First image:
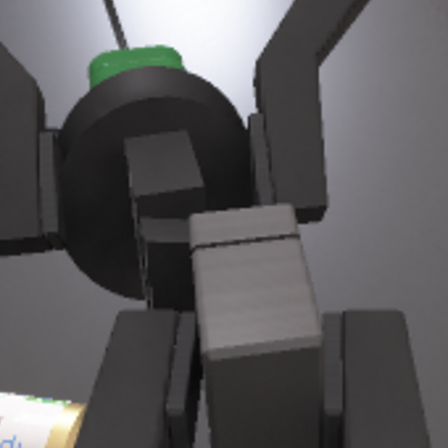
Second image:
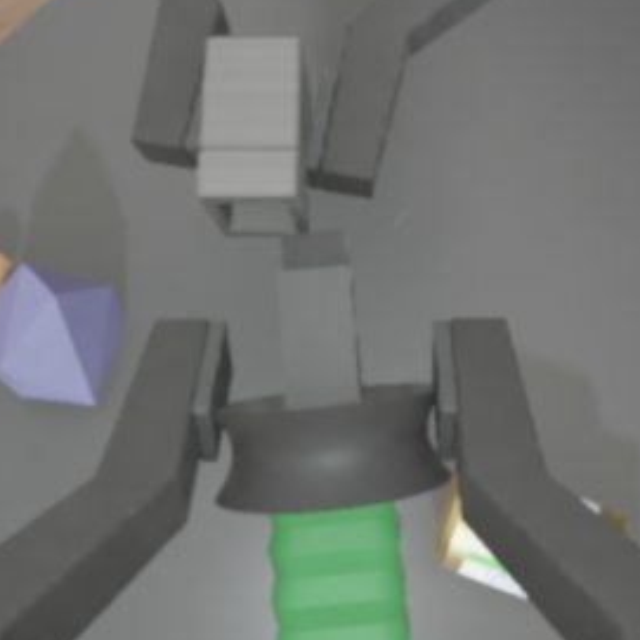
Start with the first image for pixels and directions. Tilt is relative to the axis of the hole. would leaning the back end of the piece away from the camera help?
no

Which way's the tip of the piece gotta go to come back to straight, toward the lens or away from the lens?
Away

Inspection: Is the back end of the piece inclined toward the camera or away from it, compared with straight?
The back end is inclined 7° away from the camera.

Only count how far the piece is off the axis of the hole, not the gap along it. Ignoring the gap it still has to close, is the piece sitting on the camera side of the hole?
No

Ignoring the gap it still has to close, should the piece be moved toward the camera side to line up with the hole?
Yes

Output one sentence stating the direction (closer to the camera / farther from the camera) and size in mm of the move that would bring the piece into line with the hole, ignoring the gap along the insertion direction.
Move it 3.4 mm closer to the camera.

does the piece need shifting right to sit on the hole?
yes

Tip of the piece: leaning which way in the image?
Right

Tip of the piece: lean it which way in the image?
Left
